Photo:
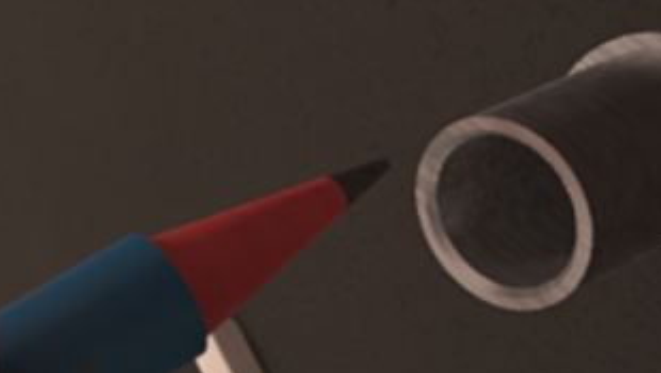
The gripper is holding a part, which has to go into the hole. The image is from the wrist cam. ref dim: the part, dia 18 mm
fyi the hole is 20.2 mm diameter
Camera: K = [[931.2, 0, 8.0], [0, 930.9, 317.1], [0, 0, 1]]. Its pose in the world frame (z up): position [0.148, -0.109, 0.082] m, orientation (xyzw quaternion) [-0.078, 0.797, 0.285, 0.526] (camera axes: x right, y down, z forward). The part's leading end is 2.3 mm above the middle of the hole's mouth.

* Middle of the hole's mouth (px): [495, 215]
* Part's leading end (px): [385, 163]
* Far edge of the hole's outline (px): [440, 236]
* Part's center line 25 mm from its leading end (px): [236, 252]
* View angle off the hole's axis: 46 degrees
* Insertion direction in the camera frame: [0.88, -0.37, 0.28]
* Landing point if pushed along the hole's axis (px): [398, 157]

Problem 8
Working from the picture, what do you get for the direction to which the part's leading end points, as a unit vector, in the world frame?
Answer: [-0.02, -0.16, -0.99]

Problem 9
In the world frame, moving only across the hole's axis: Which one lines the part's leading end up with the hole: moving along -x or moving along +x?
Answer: -x

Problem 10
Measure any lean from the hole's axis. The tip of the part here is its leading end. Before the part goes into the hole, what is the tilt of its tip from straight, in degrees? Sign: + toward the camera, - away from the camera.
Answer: +7°

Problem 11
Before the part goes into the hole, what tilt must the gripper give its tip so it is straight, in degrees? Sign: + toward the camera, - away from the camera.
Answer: -7°

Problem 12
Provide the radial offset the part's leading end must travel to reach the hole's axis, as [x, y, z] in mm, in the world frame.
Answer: [-15.9, 2.9, 0.0]

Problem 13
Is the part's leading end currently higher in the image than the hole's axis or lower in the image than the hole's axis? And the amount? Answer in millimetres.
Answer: 12.0 mm higher

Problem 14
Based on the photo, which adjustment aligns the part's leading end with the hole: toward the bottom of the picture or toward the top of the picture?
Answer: Down

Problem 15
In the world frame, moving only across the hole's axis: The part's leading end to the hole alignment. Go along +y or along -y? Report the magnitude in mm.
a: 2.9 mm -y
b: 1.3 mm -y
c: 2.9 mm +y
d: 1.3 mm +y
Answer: c

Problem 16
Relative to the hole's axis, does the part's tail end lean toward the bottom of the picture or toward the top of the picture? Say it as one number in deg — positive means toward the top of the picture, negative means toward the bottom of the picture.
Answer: -7

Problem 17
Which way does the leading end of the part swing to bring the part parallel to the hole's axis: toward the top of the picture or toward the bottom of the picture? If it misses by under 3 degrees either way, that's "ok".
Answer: Down

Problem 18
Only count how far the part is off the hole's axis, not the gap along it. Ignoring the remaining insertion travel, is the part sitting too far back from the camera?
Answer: Yes.

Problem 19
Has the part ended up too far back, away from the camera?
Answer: Yes
